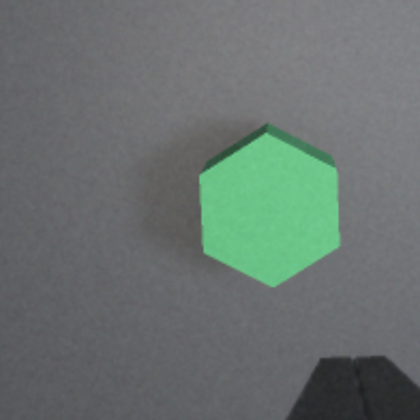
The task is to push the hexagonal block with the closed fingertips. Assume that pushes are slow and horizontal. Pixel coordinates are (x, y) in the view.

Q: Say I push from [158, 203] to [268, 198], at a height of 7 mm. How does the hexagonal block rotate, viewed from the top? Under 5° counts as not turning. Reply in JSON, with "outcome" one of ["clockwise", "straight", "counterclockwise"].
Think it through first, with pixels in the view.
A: In the view, it goes mostly right.
The center of mass is at [270, 202].
The push's line passes through the center of mass.
Pushing right, through the center of mass, slides it with almost no turn.
Answer: {"outcome": "straight"}
